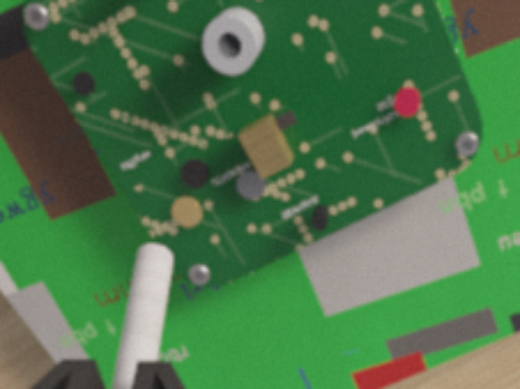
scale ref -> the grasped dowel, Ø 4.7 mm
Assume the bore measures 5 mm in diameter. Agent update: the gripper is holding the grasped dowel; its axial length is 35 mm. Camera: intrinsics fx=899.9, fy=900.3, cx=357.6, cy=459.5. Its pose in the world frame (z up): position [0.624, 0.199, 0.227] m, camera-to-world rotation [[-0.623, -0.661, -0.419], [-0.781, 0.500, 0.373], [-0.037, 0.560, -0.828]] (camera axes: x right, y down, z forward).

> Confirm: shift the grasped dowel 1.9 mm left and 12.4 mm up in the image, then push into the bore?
No. Swing the grasped dowel's back end 24 degrees up in the image, pivoting on its tip. Then make that move, and push it straight in.
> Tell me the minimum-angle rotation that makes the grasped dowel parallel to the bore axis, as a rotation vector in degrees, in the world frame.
[14, 20, 0]
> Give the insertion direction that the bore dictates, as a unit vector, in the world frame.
[0.00, 0.00, -1.00]
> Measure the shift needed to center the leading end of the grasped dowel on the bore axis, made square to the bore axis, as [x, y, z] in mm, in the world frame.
[10.9, -6.2, 0.0]
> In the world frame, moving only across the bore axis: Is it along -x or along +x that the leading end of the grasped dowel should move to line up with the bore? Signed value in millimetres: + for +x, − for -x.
10.9
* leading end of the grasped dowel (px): x=155, y=257
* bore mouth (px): x=229, y=45
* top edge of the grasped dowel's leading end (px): x=151, y=244
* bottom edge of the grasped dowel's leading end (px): x=158, y=269
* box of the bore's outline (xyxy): [217, 32, 241, 59]
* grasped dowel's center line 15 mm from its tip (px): x=139, y=344
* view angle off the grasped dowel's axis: 47 degrees
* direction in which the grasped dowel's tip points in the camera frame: [0.01, -0.85, 0.53]
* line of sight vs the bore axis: 13 degrees
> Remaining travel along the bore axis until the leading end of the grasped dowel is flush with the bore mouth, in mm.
Unclear when looking along the axis: probably 80 to 101 mm. A look from the side would help.
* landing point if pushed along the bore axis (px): x=243, y=110
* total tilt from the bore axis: 24 degrees
